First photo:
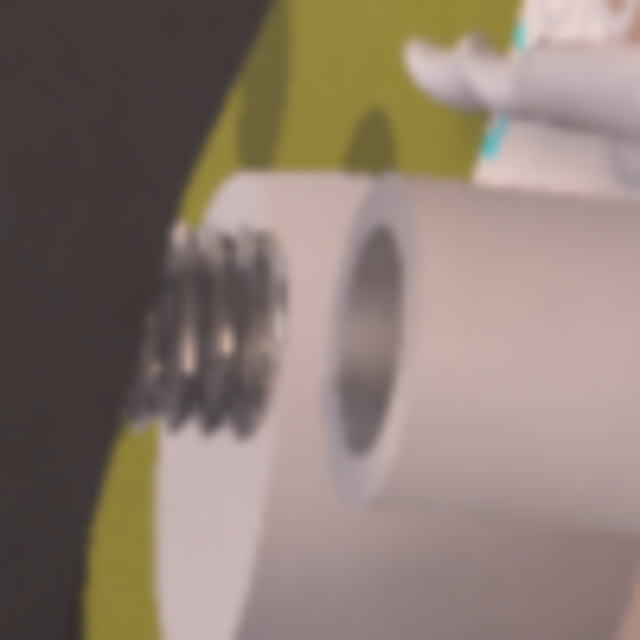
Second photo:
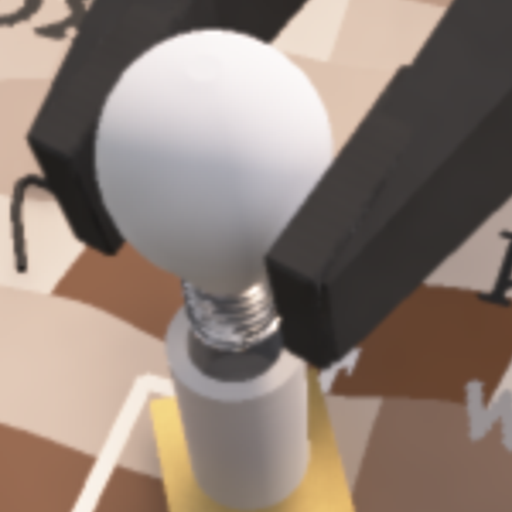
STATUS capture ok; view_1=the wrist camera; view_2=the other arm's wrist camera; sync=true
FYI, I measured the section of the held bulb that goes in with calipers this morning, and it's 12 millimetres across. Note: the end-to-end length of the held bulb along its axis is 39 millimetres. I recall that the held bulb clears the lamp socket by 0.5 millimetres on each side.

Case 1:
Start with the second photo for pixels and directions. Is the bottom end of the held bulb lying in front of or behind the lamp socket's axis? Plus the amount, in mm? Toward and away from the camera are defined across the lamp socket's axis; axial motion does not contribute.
in front, 0.2 mm
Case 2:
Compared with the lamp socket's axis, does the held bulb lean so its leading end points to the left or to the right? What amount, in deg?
0.0 degrees
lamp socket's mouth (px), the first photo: x=369, y=341
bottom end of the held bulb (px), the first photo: x=261, y=335
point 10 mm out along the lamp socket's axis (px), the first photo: x=191, y=323
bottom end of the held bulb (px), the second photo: x=234, y=314
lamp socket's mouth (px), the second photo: x=235, y=341
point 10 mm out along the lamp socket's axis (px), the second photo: x=229, y=294
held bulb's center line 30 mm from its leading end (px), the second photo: x=212, y=139
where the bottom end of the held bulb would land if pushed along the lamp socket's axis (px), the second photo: x=237, y=342
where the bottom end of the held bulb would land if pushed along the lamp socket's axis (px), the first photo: x=370, y=346
